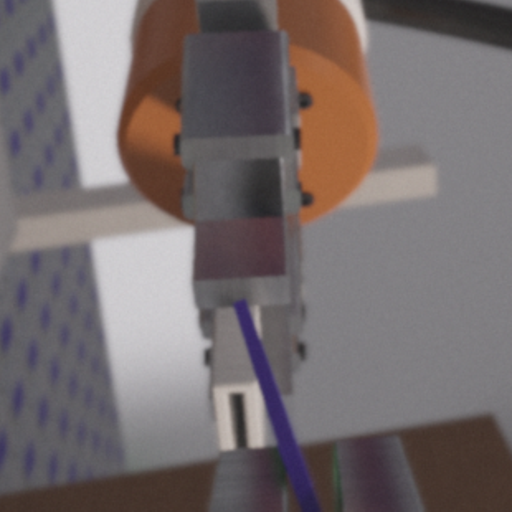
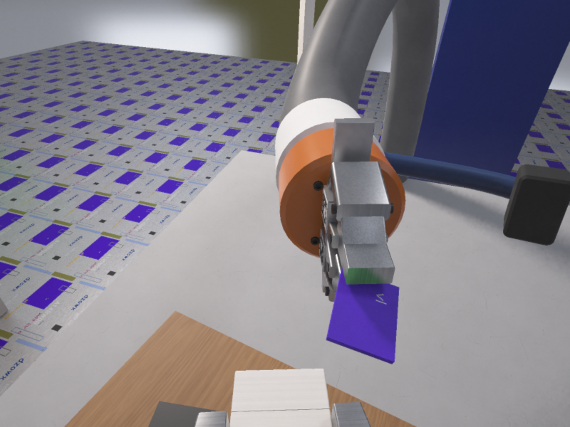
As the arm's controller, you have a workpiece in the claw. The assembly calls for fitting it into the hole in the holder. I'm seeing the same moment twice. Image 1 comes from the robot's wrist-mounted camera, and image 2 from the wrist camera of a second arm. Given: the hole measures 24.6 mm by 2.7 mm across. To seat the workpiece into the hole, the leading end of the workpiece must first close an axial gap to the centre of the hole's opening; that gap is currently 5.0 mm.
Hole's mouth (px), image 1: (239, 436)
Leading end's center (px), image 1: (261, 362)
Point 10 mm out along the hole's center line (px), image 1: (238, 492)
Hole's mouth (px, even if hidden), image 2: (279, 376)
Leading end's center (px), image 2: (359, 351)
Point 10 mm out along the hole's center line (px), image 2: (279, 351)
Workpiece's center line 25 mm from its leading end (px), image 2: (367, 292)
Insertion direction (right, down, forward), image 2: [0.03, 0.51, -0.86]
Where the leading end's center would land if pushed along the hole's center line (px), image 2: (363, 364)
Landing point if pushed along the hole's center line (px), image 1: (261, 335)
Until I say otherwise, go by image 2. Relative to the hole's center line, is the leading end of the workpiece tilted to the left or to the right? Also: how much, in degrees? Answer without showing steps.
Left, 19.3°
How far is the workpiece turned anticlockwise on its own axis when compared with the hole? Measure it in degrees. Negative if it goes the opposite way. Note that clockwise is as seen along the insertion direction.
12.7
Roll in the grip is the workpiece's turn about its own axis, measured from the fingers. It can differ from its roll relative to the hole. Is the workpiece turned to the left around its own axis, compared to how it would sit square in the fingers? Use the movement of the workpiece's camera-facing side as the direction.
No
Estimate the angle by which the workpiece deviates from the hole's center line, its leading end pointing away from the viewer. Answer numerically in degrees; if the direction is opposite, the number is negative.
10.3
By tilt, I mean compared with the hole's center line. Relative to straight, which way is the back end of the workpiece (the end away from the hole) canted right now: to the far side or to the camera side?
Camera side
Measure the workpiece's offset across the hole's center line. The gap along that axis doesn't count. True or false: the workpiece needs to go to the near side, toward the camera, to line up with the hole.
False
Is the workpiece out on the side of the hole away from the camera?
No
